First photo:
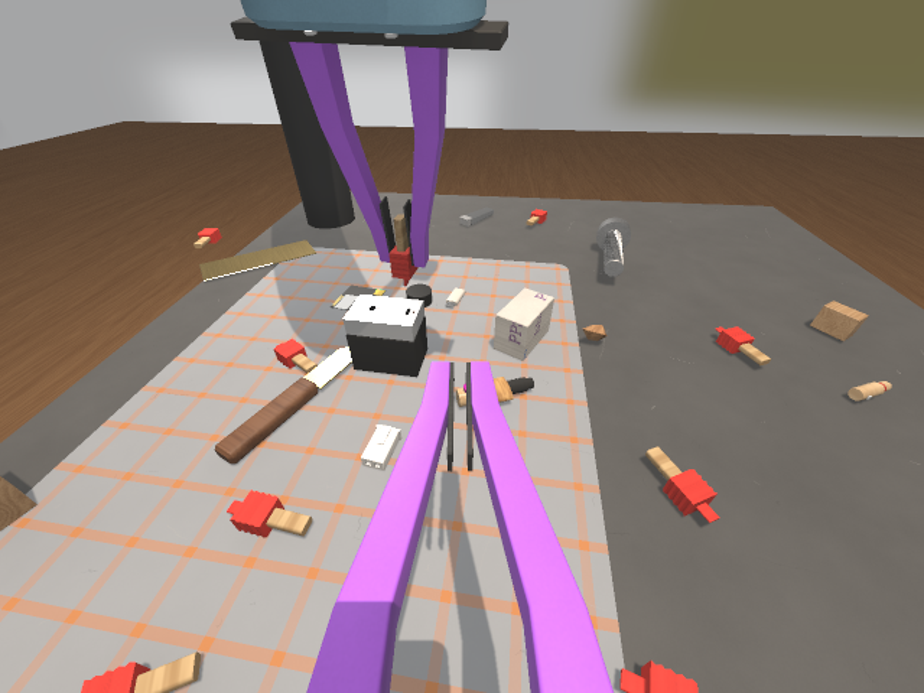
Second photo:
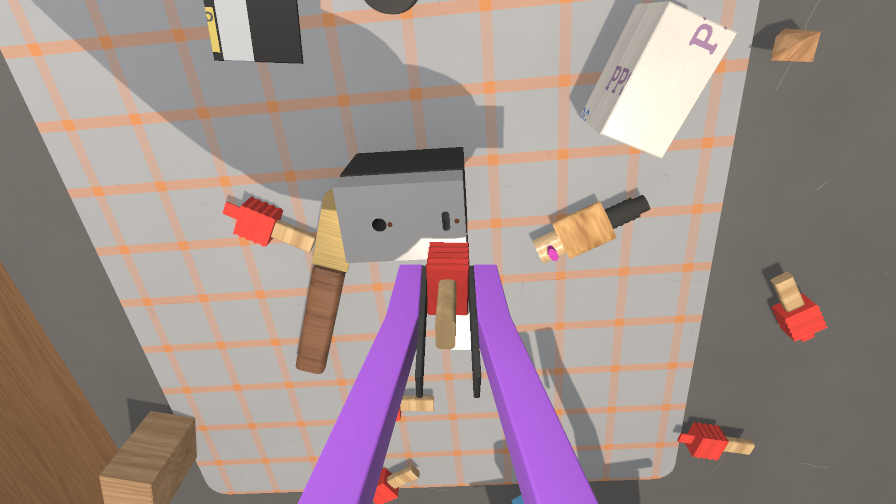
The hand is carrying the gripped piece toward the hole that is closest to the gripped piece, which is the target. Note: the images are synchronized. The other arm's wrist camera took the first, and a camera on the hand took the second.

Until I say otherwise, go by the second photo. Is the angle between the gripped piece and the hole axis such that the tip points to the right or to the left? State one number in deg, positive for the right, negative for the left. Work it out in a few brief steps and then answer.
Tip at [449, 253]
30 mm back along its center line: [447, 299]
If it were straight, that would be at [447, 299]
The difference has a component of 0.0 px to the right
At about 3.38 px/mm, that's 0.0 / 3.38 = 0.0 mm
Its tail end leans asin(0.0 / 30) = 0° that way
Answer: 0
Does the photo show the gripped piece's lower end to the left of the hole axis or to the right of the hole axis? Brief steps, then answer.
Tip at [449, 253], hole at [446, 221]
Gap along the axis ≈ 24.4 mm
Pushed straight in, it lands at [451, 225]
Its miss has a component of 5.3 px to the right
Scale that way ≈ 2.49 px/mm
Offset = 5.3 / 2.49 = 2.1 mm
Answer: right
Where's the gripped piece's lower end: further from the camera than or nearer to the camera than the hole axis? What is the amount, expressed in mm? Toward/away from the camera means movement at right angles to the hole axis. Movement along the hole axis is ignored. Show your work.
The second photo: tip at [449, 253], hole at [446, 221]
The first photo: tip at [406, 284], hole at [407, 311]
Let g be the gap along the axis, d the offset away from the second photo's camera, and s the offset to the right in the second photo
s ≈ 2.1 mm
In the second photo it looks 11.1 mm out along the axis: 0.4 g + 0.92 d - 0.01 s = 11.1
In the first photo it looks 18.9 mm out along the axis: 0.83 g - 0.5 d - 0.25 s = 18.9
Solving: g = 24.3 mm, d = 1.5 mm
Answer: 1.5 mm further
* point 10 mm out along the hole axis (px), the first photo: [406, 300]
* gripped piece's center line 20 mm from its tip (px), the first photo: [403, 257]
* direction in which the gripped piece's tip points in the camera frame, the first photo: [0.00, 0.77, 0.64]
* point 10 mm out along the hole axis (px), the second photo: [445, 231]
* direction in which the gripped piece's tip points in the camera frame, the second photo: [0.03, -0.44, 0.90]
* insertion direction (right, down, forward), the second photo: [0.03, -0.44, 0.90]
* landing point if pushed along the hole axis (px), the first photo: [409, 313]
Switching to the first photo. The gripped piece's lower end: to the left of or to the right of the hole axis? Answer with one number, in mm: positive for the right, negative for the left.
1.2
